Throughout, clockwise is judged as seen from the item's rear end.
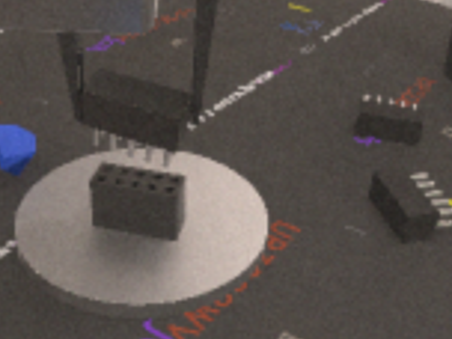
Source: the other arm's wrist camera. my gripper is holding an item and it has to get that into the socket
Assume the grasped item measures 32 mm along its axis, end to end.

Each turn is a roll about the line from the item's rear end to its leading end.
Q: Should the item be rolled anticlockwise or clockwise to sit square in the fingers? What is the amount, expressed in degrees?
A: Anticlockwise, 16°
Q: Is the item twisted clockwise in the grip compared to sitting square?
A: Yes
